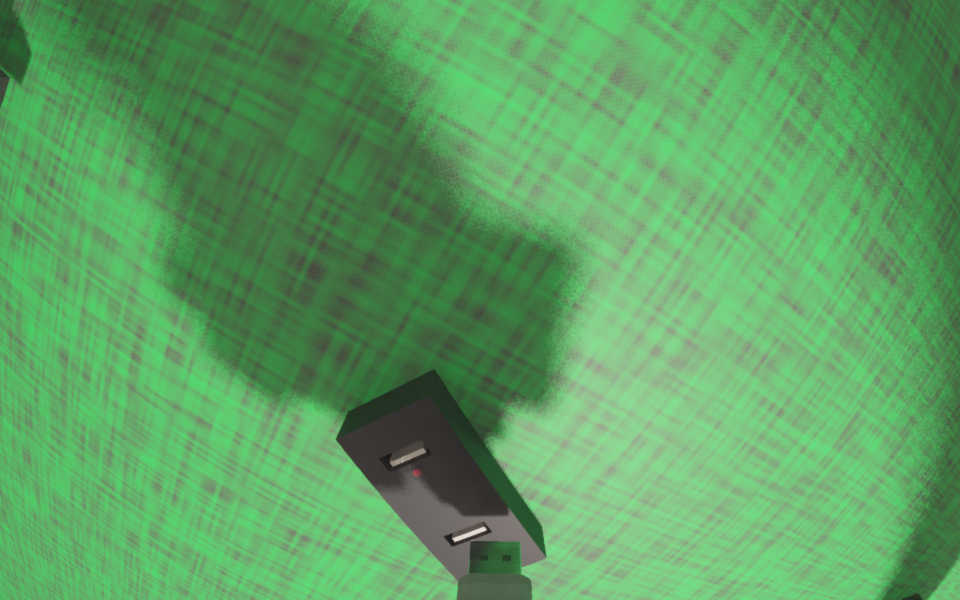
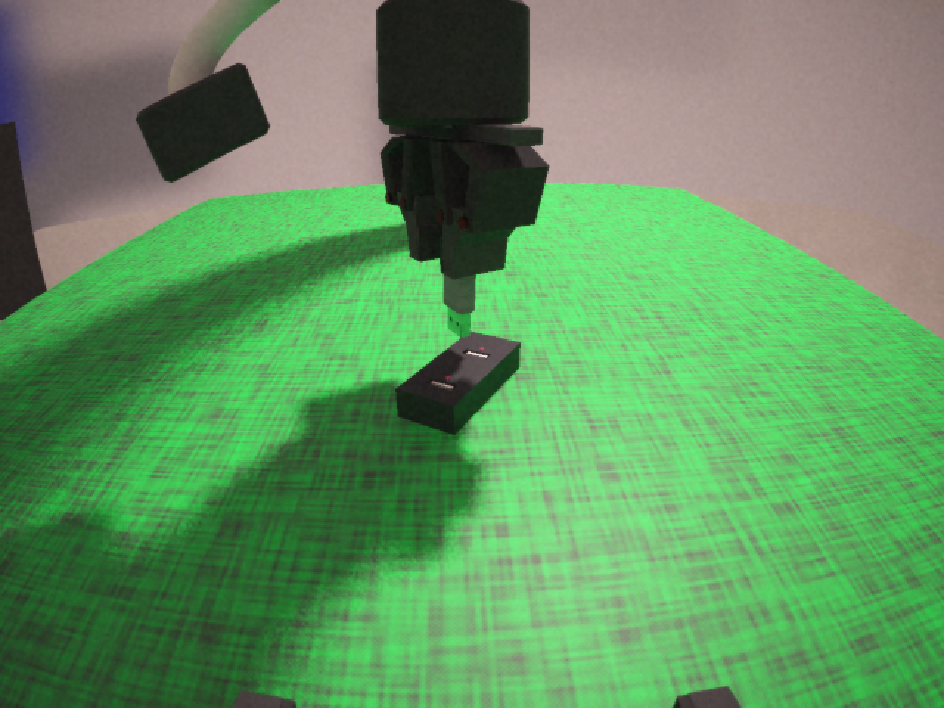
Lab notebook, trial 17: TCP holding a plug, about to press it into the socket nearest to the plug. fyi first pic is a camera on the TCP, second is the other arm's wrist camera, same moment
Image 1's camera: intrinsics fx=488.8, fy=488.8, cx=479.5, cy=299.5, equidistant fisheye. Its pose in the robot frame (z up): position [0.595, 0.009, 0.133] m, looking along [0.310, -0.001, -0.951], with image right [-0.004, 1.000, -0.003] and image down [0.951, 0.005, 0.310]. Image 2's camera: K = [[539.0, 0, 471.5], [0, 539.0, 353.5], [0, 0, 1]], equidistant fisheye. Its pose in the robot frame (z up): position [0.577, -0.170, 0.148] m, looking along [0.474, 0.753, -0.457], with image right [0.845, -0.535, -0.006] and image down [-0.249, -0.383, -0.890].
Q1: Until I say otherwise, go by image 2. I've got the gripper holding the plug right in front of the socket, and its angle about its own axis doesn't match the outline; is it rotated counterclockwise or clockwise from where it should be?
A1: It's rotated 29° clockwise from where it should be.
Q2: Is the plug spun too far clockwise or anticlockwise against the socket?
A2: clockwise
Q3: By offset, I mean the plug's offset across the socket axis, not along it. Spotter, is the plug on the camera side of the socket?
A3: No
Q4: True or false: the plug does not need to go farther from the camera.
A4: True
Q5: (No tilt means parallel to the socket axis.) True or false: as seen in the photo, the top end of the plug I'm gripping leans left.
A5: False
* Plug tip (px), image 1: (495, 546)
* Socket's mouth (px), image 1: (467, 534)
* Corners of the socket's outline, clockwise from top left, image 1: (442, 536), (483, 521), (492, 532), (452, 546)
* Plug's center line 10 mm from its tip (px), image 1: (494, 577)
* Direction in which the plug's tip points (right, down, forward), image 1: [0.03, -0.33, 0.94]
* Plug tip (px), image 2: (458, 332)
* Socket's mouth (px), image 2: (476, 353)
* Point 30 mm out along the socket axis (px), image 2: (476, 289)
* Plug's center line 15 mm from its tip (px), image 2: (459, 300)
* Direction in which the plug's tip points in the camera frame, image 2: [-0.03, 0.88, 0.47]
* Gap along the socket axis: 8.8 mm
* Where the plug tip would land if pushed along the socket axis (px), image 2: (458, 350)
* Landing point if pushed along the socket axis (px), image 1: (494, 522)
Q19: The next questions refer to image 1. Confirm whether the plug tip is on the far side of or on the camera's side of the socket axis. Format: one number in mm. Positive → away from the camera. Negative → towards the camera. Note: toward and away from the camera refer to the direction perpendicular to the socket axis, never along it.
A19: -4.7
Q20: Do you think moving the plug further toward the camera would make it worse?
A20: Yes
